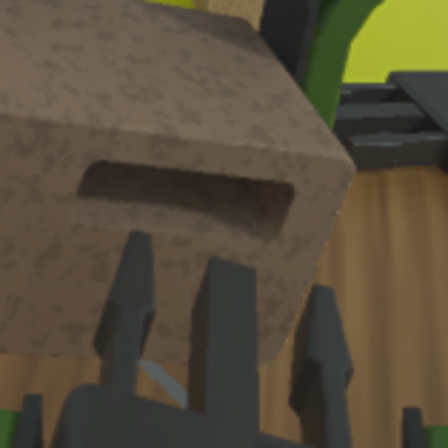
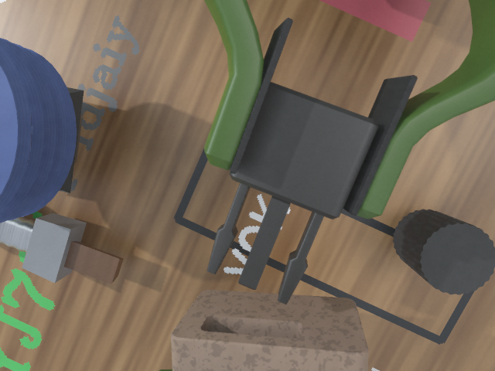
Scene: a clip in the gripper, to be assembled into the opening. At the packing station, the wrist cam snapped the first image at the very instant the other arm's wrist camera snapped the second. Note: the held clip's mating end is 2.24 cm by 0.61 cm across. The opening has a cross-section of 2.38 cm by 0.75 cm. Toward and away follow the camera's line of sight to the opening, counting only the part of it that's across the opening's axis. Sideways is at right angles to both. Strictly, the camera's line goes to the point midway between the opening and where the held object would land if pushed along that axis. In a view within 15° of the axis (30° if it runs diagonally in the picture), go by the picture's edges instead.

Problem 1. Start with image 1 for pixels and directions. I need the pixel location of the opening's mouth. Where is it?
[186, 203]
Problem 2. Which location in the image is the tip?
[223, 285]
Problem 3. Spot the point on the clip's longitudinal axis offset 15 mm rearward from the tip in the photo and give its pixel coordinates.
[222, 396]
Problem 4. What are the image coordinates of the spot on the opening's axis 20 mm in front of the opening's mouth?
[259, 344]
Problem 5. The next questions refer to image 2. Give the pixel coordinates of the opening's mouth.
[251, 326]
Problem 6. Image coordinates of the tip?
[247, 282]
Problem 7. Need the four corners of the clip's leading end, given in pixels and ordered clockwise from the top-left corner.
[212, 262], [287, 293], [286, 304], [206, 271]
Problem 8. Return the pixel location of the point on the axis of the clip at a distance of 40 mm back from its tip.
[311, 125]
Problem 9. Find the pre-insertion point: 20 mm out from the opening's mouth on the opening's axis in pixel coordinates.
[250, 245]
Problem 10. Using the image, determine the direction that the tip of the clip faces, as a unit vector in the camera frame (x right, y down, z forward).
[-0.35, 0.92, 0.16]
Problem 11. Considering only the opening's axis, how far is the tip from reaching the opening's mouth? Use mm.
10 mm
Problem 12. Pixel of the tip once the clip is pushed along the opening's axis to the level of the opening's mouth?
[248, 322]
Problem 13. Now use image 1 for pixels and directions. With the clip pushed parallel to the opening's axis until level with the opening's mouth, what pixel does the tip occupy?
[189, 218]
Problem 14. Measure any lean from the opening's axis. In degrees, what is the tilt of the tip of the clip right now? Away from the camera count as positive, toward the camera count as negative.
+14°
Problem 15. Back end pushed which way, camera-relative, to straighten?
Away from the camera.
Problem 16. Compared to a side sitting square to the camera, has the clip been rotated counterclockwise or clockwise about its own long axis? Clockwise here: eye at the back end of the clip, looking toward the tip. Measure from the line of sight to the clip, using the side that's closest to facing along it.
clockwise
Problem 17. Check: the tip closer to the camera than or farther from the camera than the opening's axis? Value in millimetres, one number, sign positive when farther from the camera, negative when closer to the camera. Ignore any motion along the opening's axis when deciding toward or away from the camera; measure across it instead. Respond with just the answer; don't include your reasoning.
2
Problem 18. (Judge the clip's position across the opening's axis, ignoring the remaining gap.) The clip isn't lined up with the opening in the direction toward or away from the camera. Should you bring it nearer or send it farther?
Nearer
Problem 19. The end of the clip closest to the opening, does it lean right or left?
It leans right.
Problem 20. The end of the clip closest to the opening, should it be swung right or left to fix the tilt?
It should be swung left.
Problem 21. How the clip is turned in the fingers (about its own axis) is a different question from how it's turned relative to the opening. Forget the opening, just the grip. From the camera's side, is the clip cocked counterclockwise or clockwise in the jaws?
clockwise
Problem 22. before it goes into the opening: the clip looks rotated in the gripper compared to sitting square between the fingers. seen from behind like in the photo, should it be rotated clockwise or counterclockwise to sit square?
counterclockwise
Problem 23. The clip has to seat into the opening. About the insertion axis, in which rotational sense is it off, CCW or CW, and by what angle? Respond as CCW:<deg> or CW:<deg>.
CCW:2
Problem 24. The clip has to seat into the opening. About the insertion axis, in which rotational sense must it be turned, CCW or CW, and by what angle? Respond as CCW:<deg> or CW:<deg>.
CW:2
